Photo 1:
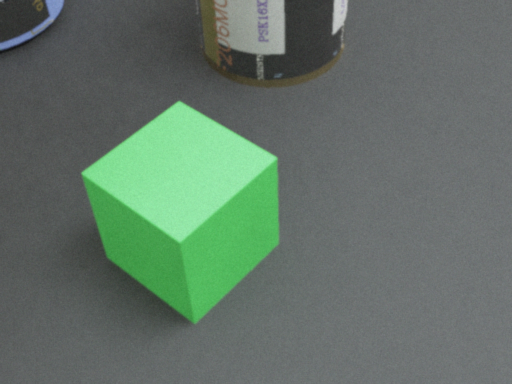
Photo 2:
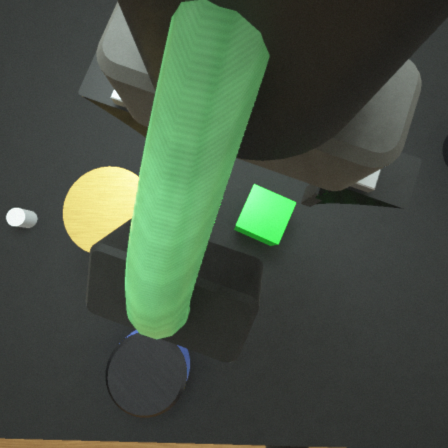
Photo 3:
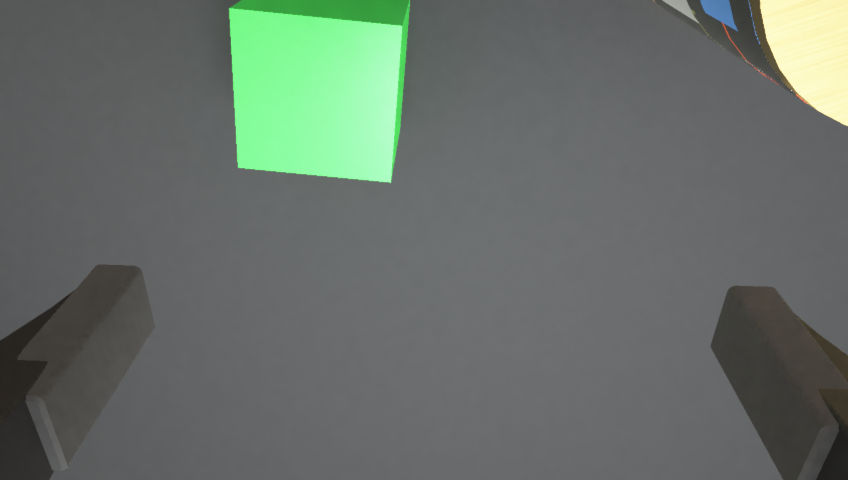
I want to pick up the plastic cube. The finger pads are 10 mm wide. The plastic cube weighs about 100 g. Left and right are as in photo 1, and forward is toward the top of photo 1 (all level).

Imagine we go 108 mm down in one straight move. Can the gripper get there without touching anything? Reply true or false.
false
